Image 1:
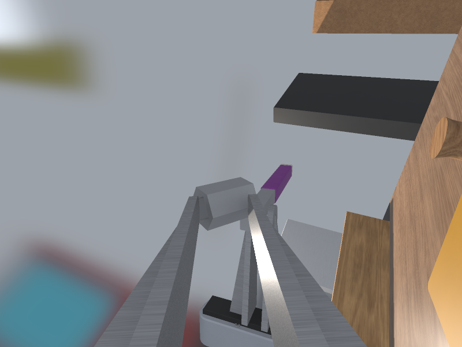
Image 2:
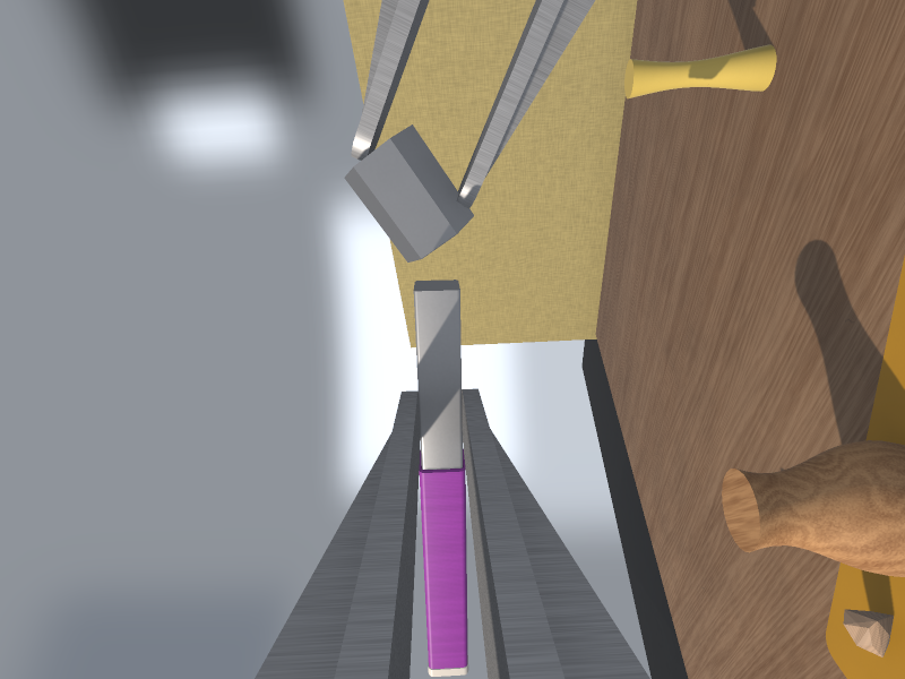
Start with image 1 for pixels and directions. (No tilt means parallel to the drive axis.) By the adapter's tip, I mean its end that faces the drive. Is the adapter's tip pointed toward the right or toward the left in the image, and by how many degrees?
Toward the right, 34°
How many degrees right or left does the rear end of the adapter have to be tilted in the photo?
34° right.
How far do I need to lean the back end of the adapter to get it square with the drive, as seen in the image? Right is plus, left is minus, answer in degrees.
34°
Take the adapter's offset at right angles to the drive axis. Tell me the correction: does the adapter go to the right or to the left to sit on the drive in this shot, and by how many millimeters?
To the left, 1.4 millimeters
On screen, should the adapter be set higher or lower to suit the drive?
lower
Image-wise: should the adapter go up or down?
Down
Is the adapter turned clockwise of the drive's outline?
No.
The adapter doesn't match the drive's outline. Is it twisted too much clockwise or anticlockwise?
anticlockwise
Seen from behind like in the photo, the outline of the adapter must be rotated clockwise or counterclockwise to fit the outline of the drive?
clockwise
